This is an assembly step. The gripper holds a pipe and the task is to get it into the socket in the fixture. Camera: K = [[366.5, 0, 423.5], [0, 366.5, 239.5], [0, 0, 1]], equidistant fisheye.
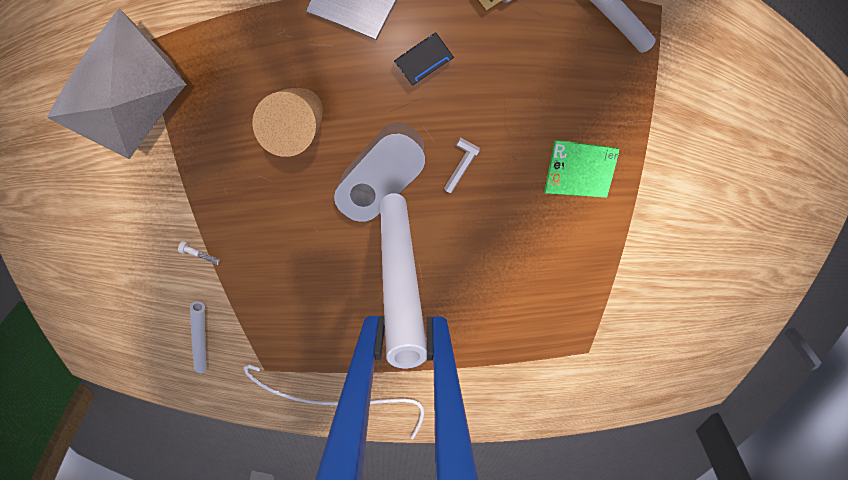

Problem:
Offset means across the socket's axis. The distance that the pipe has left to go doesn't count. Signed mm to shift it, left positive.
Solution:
17.8 mm

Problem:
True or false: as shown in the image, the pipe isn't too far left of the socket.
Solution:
True

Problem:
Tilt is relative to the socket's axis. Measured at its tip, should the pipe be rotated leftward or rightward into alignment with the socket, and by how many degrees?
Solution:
Rightward, 5.4°

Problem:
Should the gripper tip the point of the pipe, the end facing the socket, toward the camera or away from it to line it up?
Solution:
Away from it

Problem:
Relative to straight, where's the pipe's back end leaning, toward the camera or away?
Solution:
It's leaning away from the camera.

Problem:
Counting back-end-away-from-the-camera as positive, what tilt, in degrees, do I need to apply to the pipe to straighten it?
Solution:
-3.0 degrees
